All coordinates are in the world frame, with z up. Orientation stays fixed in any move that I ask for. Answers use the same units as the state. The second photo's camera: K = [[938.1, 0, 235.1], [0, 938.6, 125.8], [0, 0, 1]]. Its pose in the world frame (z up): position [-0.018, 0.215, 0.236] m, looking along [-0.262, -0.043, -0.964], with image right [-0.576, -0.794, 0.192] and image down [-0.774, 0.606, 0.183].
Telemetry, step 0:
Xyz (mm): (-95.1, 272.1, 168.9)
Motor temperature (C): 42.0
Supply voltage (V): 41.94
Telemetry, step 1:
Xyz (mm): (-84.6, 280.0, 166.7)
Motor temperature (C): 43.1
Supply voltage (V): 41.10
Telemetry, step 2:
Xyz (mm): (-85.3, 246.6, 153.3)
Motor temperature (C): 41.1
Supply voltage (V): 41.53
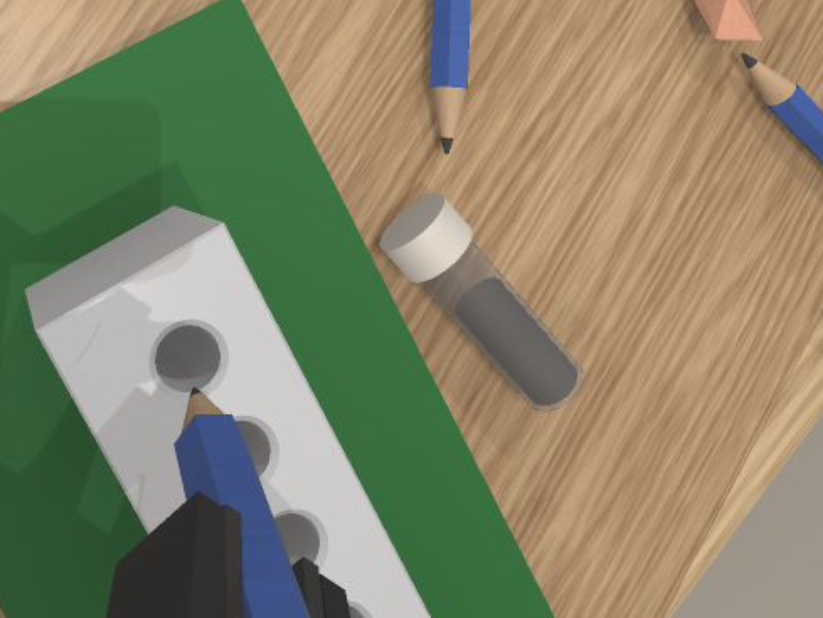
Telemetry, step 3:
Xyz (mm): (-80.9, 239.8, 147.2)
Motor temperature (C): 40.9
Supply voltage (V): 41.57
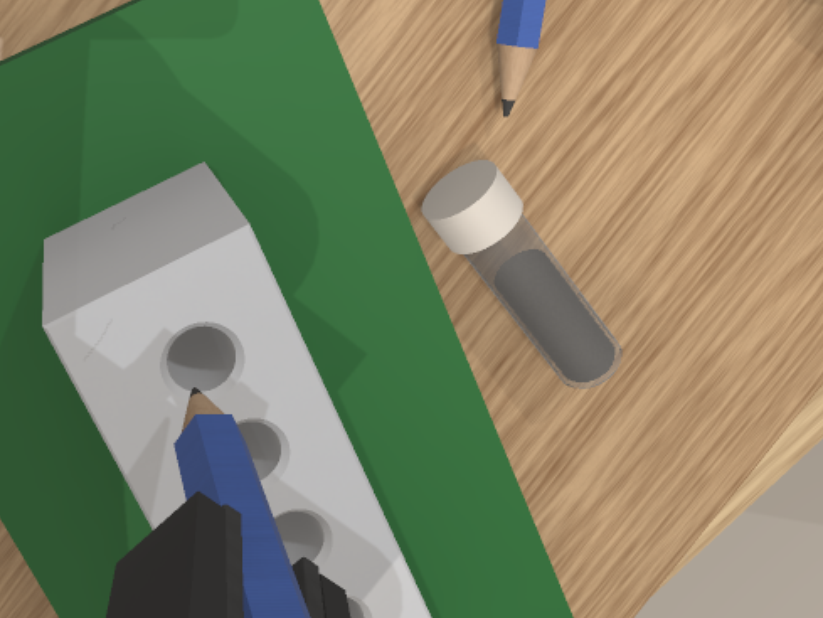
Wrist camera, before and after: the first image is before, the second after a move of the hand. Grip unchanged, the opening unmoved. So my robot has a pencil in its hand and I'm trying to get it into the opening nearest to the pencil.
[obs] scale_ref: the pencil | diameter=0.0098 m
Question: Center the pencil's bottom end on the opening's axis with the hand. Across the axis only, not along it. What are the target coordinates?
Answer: (-81.6, 237.3, 147.2)

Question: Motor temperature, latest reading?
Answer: 40.9 C

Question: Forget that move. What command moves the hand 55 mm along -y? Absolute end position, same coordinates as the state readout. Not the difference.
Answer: (-80.9, 184.8, 147.2)

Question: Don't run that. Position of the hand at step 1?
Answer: (-84.6, 280.0, 166.7)

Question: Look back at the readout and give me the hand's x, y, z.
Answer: (-80.9, 239.8, 147.2)
